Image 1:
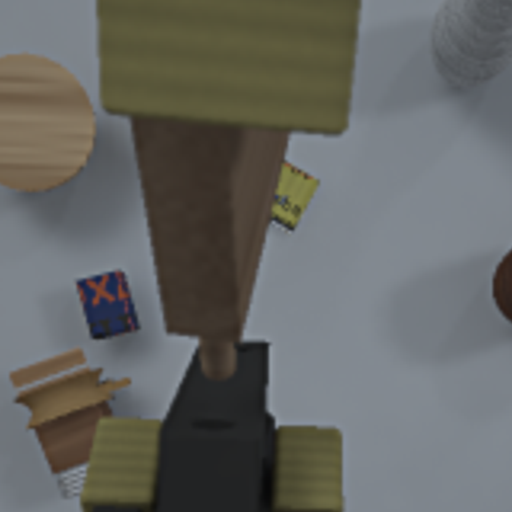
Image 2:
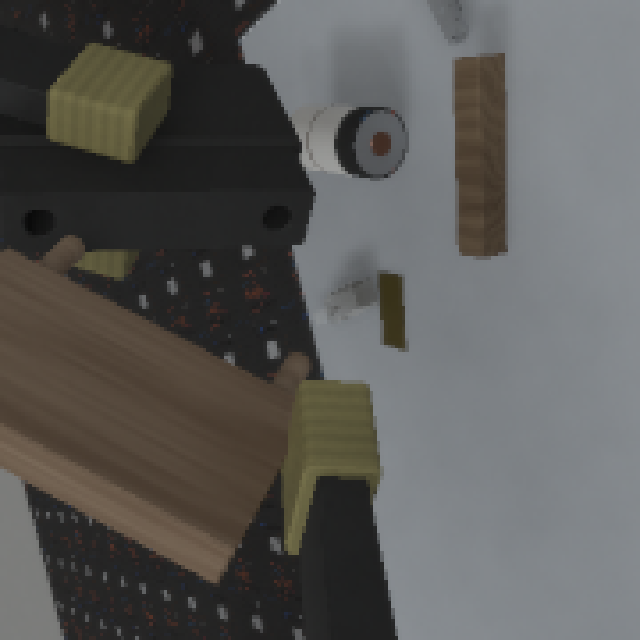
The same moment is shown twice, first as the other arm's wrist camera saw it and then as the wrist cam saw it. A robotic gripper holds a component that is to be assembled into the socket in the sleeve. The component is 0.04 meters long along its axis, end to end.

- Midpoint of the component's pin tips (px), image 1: (247, 258)
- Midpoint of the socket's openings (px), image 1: (224, 379)
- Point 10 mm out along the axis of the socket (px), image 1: (226, 308)
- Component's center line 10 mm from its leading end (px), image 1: (244, 199)
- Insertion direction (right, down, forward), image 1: [-0.07, 0.94, 0.33]
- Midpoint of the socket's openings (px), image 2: (163, 221)
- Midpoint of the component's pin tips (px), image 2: (186, 302)
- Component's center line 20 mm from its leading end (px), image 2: (124, 380)
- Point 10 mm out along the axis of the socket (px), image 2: (174, 260)
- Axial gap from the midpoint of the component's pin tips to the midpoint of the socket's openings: 17 mm
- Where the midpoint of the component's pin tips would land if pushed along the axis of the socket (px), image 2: (166, 234)
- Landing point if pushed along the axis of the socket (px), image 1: (243, 378)
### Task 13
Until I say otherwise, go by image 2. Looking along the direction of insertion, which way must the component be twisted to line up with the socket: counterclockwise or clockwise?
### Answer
counterclockwise
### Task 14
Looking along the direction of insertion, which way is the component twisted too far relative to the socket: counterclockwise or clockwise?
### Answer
clockwise
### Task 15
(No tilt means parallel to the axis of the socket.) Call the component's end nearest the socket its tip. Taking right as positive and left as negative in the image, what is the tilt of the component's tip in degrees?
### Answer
34°
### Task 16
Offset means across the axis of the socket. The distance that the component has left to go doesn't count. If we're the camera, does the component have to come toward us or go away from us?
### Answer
toward us
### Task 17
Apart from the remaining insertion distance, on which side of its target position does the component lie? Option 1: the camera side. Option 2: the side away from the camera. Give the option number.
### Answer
2
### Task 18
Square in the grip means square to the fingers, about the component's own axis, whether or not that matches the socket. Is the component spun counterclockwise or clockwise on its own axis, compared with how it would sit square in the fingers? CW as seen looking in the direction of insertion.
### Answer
Clockwise
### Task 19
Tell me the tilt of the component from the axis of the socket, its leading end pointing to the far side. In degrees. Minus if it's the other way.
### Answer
15
